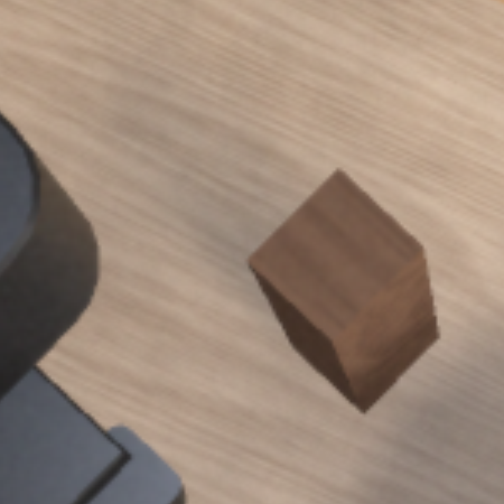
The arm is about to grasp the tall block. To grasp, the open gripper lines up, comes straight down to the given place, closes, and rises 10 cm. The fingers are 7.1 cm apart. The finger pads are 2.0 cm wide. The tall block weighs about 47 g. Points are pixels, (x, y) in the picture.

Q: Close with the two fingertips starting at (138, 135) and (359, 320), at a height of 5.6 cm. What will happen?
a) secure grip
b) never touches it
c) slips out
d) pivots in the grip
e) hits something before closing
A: e
